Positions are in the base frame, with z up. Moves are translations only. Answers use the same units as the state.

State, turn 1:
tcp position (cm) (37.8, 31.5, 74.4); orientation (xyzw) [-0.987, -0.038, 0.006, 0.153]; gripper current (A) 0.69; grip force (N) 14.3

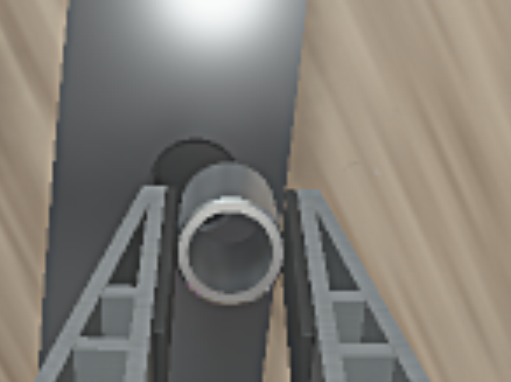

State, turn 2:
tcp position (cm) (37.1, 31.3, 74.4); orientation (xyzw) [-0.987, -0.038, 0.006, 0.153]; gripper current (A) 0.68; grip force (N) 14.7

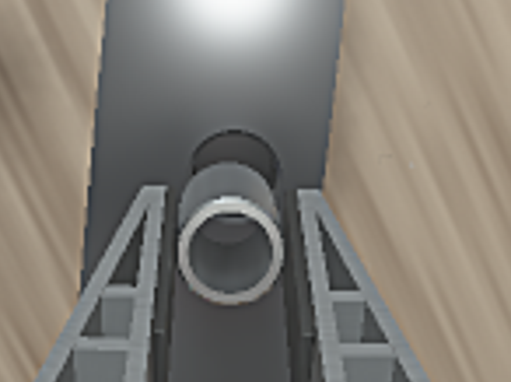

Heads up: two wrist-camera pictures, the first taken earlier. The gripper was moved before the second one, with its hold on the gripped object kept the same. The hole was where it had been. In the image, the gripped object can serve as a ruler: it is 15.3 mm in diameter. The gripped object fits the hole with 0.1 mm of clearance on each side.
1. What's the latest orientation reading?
[-0.987, -0.038, 0.006, 0.153]

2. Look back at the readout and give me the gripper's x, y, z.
(37.1, 31.3, 74.4)
